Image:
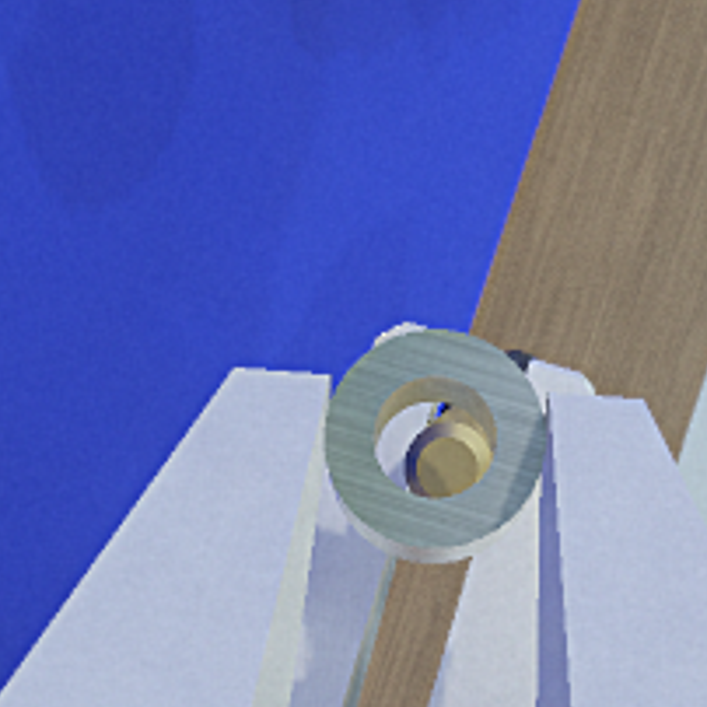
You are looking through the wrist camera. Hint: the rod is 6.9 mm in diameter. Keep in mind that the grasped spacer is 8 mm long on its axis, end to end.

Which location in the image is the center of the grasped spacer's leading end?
(433, 458)
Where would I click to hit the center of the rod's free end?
(447, 468)
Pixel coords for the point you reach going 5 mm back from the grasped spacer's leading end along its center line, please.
(434, 444)
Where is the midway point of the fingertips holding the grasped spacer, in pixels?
(437, 408)
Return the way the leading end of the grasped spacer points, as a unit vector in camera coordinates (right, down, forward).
[-0.05, 0.32, 0.95]
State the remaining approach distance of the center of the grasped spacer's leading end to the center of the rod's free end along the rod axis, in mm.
Unclear from nearly end-on: about 3 to 17 mm. A look from the side would help.
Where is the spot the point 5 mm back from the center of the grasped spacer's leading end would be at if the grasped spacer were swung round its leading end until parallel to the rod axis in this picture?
(426, 466)
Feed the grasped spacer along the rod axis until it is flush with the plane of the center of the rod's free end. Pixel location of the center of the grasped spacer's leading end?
(448, 443)
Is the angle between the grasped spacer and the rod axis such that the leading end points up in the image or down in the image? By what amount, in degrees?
down, 17°
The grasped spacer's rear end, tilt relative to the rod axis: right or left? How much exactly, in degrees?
right, 6°
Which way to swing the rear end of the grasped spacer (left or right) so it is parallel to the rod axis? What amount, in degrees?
left, 6°
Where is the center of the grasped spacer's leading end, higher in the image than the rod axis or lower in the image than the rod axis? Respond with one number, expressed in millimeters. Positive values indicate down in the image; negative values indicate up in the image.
-1.9
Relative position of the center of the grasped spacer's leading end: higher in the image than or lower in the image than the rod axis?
higher
